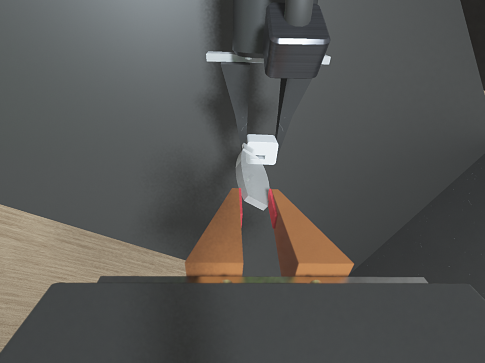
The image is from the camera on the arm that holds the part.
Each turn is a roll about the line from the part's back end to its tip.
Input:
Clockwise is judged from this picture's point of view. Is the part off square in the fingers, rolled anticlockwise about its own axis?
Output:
no

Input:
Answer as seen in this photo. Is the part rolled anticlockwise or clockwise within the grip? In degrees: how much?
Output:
clockwise, 31 deg

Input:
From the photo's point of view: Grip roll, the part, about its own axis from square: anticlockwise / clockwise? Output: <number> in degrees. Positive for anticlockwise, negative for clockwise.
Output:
-31

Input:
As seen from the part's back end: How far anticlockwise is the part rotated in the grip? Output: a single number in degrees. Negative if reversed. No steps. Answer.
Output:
-31
